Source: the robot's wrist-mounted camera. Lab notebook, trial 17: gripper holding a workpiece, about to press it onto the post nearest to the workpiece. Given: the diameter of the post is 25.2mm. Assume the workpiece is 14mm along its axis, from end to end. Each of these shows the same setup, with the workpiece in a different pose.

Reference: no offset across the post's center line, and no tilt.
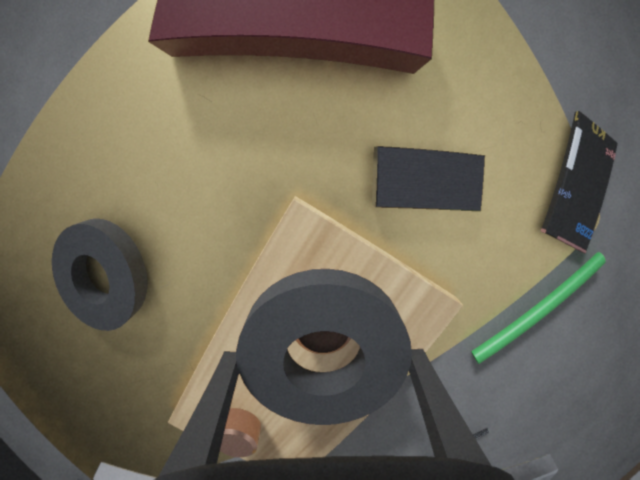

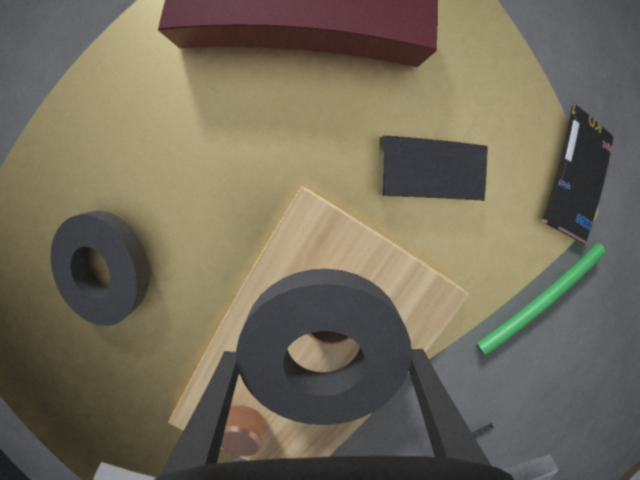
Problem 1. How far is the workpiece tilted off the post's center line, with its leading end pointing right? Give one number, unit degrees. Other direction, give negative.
1
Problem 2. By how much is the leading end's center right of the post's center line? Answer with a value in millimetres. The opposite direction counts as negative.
-4.4
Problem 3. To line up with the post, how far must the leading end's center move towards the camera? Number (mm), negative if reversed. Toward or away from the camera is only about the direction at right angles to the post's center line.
5.1
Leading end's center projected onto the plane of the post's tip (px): (322, 332)
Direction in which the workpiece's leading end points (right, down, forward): [-0.01, -0.25, 0.97]

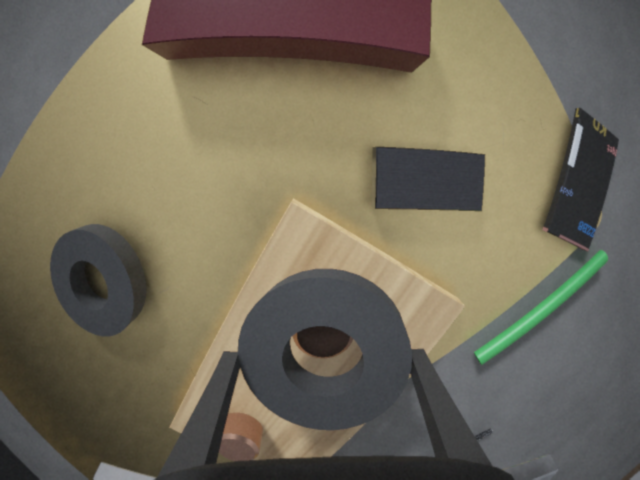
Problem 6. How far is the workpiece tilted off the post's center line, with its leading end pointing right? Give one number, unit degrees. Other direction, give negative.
7
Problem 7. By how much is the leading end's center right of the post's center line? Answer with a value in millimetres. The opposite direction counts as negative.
1.1
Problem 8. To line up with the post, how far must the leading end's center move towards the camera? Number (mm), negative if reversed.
0.5
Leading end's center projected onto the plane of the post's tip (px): (326, 336)
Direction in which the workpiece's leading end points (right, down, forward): [0.12, -0.12, 0.99]

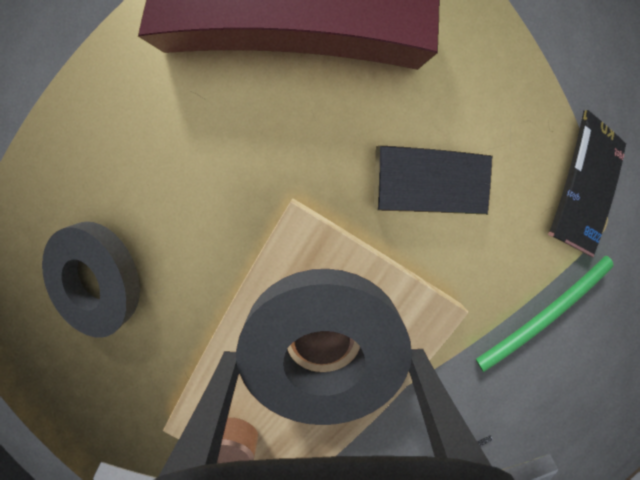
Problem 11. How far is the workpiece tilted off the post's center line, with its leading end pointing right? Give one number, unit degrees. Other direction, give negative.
0
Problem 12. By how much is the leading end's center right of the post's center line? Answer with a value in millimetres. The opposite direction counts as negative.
0.5
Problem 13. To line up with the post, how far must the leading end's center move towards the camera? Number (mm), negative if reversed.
-0.1
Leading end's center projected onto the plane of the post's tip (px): (323, 342)
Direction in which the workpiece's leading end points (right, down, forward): [-0.01, -0.25, 0.97]

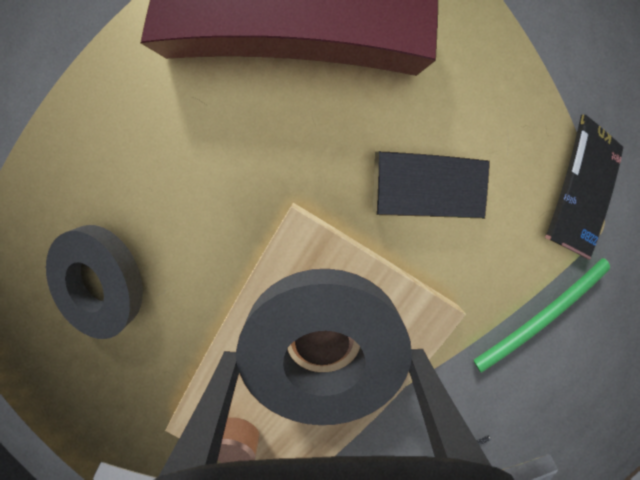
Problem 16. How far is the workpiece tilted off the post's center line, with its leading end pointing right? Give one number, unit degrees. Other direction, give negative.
0
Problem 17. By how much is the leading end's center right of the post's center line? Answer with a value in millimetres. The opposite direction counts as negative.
0.6
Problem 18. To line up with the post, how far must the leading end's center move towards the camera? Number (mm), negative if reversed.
-2.3
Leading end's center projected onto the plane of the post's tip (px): (323, 338)
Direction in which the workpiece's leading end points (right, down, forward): [-0.01, -0.24, 0.97]

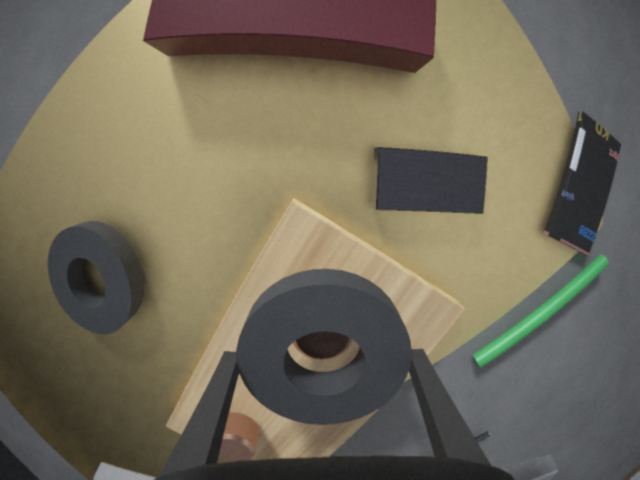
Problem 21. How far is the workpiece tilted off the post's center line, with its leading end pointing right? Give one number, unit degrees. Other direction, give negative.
0
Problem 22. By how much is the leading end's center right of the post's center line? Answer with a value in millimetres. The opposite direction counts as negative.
0.5
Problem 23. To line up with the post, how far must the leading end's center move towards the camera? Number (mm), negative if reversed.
-0.7
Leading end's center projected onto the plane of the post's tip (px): (323, 335)
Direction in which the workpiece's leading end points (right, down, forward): [-0.01, -0.25, 0.97]

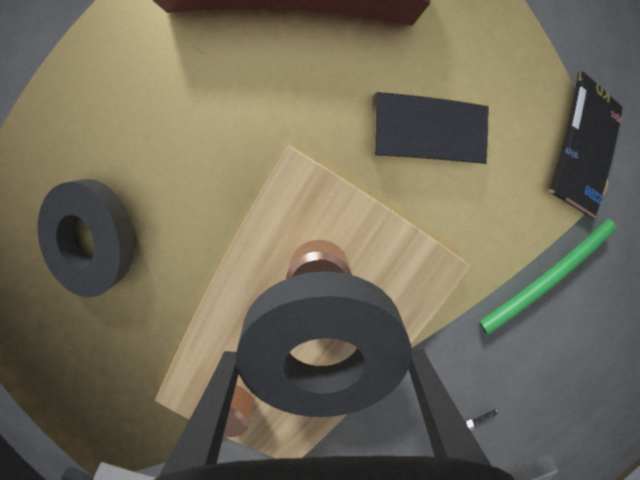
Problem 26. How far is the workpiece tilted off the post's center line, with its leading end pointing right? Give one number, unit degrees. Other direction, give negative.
-2
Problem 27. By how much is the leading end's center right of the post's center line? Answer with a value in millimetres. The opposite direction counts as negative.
0.8
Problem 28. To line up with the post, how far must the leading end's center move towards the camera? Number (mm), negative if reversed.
20.1
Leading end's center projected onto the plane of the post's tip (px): (322, 333)
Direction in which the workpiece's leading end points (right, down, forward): [-0.04, -0.41, 0.91]

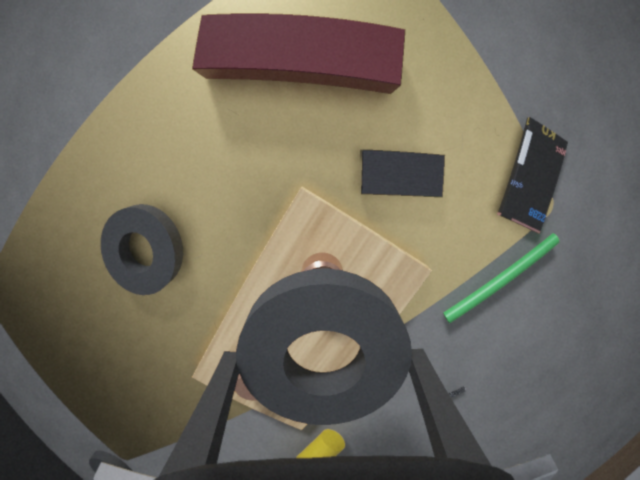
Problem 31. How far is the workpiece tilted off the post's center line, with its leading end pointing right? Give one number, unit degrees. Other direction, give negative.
0
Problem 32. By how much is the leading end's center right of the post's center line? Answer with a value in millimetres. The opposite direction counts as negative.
-0.5
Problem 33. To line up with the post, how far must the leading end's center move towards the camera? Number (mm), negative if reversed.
0.1
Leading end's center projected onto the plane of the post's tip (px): (321, 284)
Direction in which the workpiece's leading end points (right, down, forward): [-0.01, -0.25, 0.97]
